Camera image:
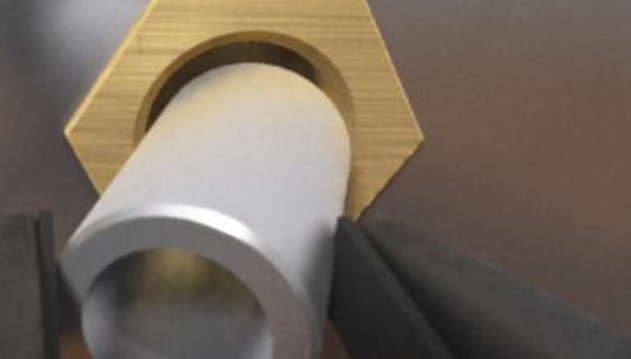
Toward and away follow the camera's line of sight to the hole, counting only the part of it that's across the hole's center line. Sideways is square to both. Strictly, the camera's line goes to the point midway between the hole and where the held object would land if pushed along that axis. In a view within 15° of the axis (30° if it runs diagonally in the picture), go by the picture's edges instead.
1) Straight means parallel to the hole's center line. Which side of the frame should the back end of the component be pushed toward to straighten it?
Right
